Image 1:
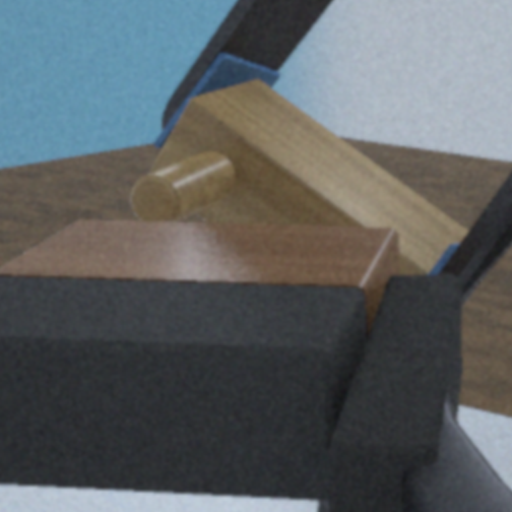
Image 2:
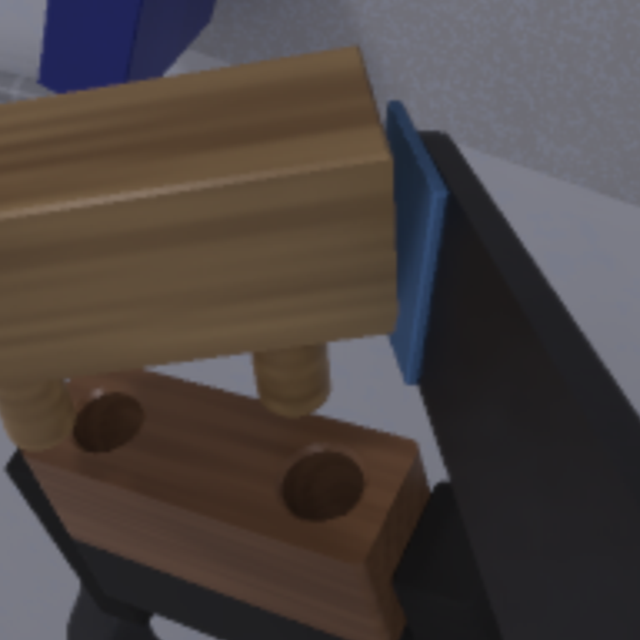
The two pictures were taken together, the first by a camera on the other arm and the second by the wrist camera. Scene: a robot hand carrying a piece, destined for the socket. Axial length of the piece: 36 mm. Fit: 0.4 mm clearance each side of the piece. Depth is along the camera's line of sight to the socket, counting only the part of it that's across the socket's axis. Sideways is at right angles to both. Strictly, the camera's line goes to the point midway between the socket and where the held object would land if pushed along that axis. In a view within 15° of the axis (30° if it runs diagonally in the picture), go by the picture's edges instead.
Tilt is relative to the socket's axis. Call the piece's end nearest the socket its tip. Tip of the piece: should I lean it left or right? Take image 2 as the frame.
Right.
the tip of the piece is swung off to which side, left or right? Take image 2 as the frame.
left
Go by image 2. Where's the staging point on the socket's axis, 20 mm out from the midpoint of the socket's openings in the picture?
(150, 317)
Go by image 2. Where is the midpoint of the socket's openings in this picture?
(207, 448)
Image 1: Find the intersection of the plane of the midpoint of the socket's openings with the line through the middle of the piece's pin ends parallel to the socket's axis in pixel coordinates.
(211, 279)
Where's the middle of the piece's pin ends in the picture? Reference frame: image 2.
(166, 408)
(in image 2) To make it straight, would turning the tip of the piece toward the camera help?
Yes
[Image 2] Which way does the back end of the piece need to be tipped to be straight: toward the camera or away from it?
The back end needs to be tipped away from the camera.
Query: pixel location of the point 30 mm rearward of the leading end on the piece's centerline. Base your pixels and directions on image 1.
(327, 196)
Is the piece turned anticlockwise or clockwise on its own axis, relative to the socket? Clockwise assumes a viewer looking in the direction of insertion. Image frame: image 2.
Anticlockwise
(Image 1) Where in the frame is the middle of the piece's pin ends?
(229, 261)
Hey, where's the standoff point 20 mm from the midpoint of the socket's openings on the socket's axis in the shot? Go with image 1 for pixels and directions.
(291, 222)
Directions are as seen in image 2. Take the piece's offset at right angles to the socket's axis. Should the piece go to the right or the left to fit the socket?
It should go to the right.
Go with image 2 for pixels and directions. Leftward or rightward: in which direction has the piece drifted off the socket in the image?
Leftward
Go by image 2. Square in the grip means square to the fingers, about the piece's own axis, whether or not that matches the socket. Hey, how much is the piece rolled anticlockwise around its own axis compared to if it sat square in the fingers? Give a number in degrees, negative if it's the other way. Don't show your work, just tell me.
1.2
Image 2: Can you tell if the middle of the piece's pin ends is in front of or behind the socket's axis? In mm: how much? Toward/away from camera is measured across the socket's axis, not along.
Behind, 2 mm
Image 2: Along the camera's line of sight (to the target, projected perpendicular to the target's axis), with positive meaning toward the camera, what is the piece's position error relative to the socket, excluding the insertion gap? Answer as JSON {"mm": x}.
{"mm": -2}
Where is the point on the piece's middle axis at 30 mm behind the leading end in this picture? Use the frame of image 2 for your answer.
(114, 188)
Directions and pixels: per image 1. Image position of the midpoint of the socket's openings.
(236, 280)
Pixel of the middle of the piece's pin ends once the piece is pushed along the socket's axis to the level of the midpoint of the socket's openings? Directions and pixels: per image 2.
(181, 440)
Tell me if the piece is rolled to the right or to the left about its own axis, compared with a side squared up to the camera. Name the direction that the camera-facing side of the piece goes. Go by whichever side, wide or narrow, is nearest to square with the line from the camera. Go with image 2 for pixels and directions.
Left
